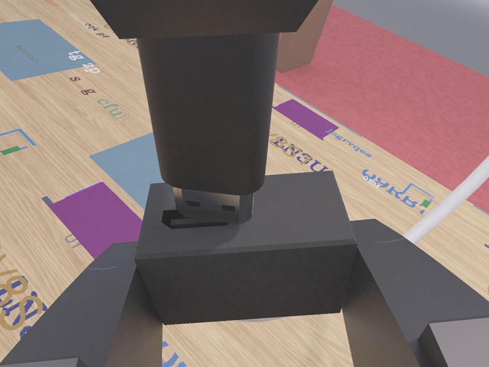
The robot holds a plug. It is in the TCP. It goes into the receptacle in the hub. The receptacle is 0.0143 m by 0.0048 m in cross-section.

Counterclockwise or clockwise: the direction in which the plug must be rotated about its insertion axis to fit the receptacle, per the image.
counterclockwise
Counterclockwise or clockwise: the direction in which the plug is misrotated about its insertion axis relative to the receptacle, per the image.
clockwise
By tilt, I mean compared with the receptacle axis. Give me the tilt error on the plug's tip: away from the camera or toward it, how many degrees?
Away from the camera, 3°
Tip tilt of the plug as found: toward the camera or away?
As found, the tip is tilted 3° away from the camera.
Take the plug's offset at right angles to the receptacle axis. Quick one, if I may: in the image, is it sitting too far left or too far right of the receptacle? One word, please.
right
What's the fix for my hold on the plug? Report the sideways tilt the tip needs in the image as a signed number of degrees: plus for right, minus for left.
5°
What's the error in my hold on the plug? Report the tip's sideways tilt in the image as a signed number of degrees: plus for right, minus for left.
-5°
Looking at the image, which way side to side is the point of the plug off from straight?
Left
